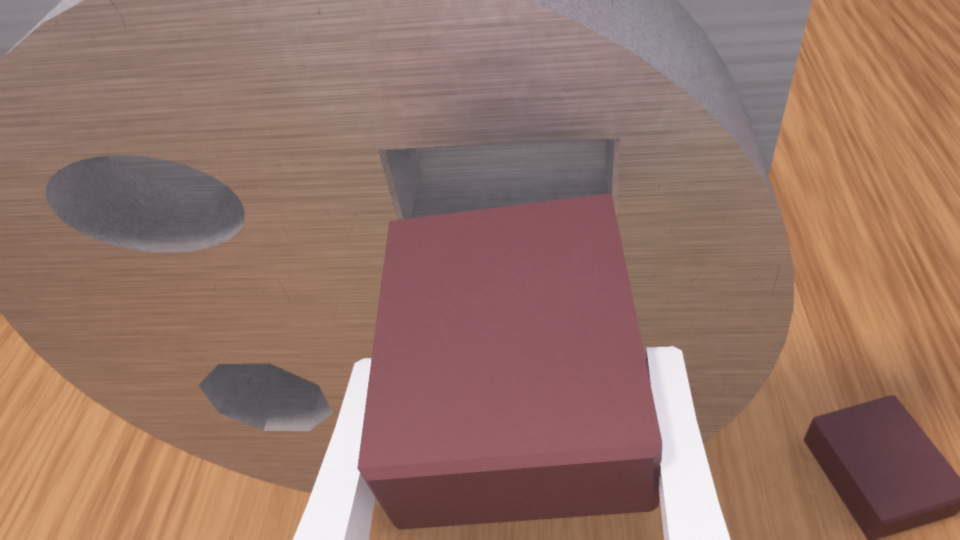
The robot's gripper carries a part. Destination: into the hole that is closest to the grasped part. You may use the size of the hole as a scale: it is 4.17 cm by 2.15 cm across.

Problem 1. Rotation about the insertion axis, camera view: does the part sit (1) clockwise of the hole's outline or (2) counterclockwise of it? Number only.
2
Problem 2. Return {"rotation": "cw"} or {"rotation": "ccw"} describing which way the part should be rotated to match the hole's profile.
{"rotation": "cw"}
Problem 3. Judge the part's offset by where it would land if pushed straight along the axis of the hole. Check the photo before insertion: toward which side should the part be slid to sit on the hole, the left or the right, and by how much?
The left, 1.2 mm
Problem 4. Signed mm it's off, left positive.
-1.2 mm
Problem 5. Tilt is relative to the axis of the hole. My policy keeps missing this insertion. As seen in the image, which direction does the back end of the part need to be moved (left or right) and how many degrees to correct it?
Left, 4 degrees
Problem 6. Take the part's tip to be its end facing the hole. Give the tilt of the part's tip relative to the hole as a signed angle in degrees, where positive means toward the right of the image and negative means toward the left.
-4°
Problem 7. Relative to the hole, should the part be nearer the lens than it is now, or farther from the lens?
Nearer
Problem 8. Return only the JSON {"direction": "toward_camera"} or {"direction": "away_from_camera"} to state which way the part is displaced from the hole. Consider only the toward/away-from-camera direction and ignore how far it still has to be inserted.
{"direction": "away_from_camera"}
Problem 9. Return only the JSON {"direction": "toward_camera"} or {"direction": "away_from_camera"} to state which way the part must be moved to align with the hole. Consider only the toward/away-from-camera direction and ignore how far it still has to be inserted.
{"direction": "toward_camera"}
